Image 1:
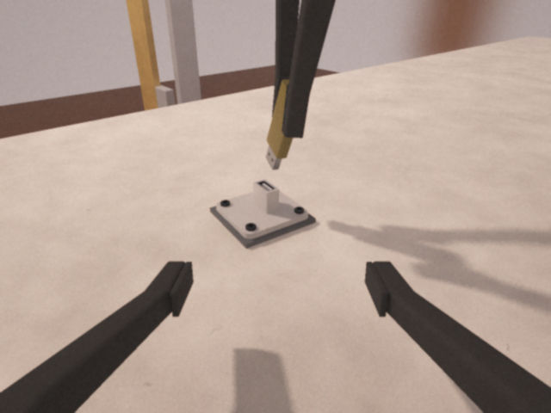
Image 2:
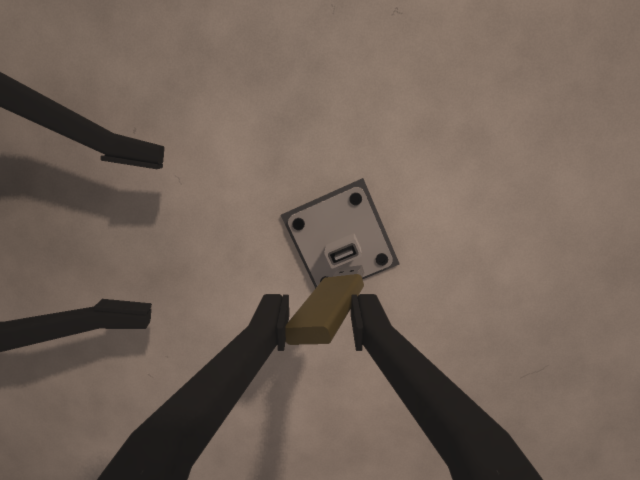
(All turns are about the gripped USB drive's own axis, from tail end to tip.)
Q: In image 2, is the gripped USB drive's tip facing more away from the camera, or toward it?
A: Away

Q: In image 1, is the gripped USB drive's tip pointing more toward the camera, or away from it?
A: Away

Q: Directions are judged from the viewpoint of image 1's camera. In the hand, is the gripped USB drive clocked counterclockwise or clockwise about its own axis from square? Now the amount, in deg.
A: Counterclockwise, 18°

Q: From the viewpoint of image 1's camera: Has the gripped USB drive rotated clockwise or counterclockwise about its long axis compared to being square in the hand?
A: Counterclockwise
